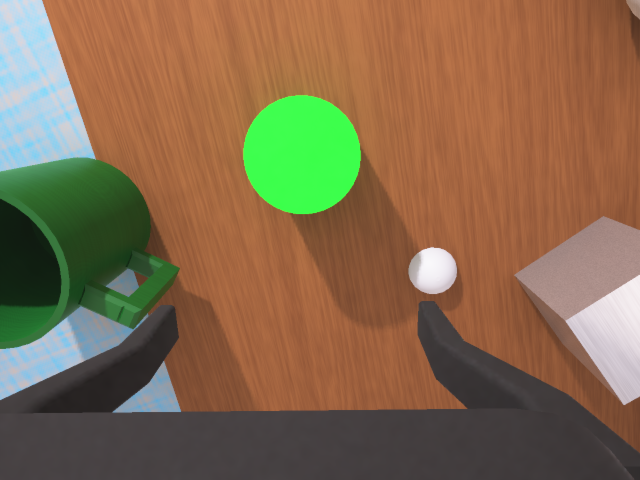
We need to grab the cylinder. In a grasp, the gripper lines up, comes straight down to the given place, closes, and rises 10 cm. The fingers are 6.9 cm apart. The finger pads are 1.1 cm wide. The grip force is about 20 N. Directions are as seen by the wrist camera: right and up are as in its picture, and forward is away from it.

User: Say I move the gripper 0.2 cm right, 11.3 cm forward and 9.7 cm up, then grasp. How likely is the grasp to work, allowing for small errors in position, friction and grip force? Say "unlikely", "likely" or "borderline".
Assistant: unlikely

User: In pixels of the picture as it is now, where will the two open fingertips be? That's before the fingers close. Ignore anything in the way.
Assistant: [248, 105] and [375, 102]

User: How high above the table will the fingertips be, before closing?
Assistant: 1.4 cm
